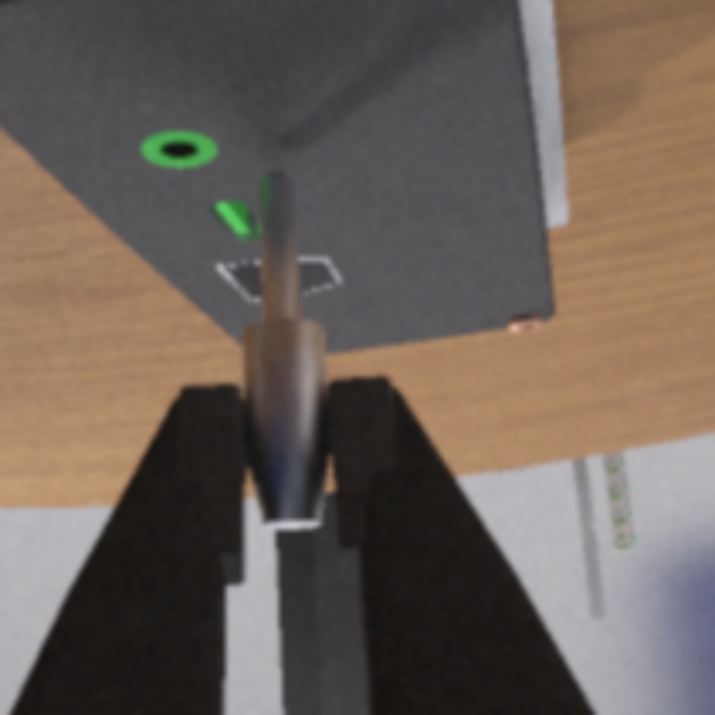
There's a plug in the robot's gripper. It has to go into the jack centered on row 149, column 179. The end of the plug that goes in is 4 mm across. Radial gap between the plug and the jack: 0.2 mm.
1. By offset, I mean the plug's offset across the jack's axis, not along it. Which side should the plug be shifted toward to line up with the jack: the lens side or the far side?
the lens side
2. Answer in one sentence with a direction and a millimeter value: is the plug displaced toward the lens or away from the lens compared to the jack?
It is displaced 2.2 mm away from the lens.
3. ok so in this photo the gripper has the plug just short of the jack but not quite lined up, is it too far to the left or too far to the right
too far to the right
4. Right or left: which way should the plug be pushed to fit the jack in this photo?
It should be pushed to the left.
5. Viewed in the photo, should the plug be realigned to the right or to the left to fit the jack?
Left
